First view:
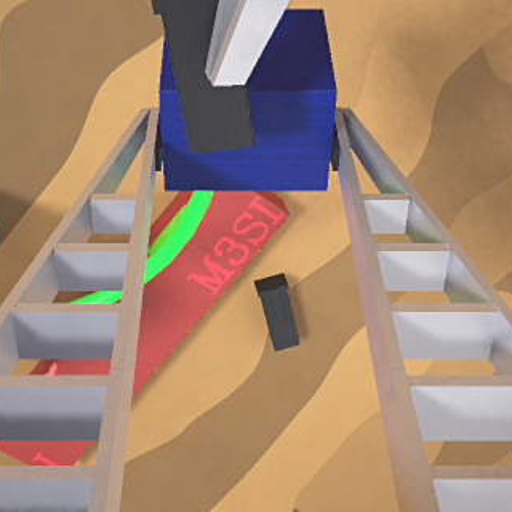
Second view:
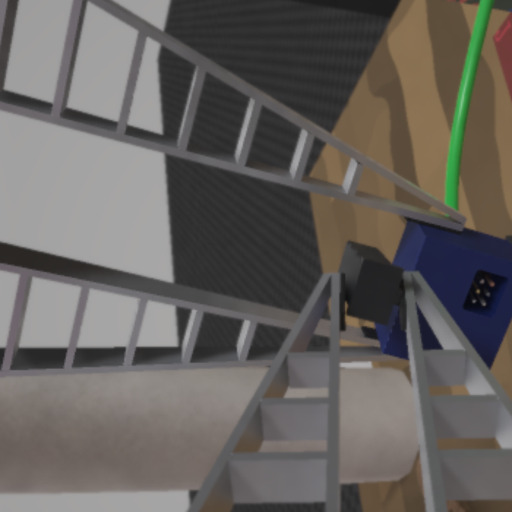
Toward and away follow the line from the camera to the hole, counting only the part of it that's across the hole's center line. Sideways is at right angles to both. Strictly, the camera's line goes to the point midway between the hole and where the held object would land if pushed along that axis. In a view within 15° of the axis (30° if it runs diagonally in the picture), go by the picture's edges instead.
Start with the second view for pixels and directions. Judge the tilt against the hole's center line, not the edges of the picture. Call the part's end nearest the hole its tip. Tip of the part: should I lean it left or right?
Right.
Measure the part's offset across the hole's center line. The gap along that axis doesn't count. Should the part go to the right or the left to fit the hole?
It should go to the right.
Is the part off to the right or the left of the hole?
It's off to the left.
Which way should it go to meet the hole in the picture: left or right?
Right
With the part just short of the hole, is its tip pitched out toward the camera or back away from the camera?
Back away from the camera
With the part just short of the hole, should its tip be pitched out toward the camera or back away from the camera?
Out toward the camera
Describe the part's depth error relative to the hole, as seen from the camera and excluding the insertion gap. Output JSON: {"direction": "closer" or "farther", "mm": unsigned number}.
{"direction": "closer", "mm": 19.6}
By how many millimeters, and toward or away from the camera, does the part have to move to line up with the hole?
19.6 mm away from the camera.
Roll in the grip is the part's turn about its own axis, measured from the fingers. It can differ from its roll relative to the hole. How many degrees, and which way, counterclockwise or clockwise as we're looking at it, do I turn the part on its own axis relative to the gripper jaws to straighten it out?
17 degrees counterclockwise
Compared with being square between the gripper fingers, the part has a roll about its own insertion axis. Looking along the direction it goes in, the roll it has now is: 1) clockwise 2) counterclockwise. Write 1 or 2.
1
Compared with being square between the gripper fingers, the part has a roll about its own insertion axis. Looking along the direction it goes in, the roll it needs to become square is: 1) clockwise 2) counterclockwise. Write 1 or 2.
2
